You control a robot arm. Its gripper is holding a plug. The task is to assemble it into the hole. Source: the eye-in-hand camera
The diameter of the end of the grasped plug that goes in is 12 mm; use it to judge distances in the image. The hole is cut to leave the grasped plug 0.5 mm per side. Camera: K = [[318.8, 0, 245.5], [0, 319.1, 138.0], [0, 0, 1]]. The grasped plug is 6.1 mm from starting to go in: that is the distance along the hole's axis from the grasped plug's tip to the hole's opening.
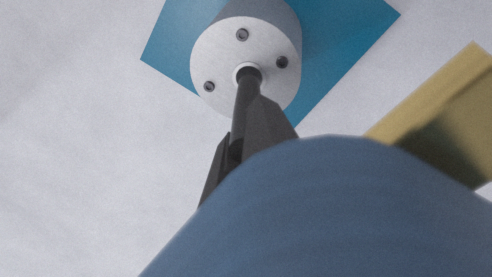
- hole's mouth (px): (249, 78)
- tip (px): (249, 84)
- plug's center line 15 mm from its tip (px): (248, 102)
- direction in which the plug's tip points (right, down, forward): [0.03, -0.65, 0.76]
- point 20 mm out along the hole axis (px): (242, 98)
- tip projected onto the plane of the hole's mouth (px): (250, 78)
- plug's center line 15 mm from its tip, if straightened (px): (244, 99)
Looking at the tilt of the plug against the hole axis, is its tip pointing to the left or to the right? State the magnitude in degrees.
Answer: left, 8°
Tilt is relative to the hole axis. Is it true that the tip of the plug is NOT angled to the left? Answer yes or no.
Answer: no
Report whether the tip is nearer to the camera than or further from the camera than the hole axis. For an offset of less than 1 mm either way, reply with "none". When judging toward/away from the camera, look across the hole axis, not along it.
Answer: none
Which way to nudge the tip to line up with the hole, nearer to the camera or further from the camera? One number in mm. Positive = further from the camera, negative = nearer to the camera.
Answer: 0.5
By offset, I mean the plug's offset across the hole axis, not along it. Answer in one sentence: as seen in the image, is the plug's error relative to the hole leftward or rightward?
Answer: Its error is rightward.
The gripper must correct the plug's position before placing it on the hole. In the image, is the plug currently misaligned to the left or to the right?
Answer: To the right
